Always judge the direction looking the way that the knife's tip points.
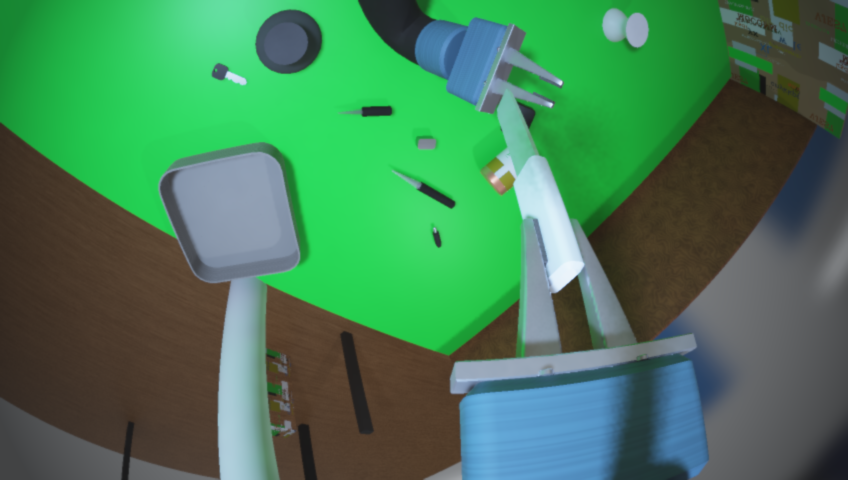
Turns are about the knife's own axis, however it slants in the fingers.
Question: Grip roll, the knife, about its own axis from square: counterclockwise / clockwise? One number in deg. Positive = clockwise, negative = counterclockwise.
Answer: 15
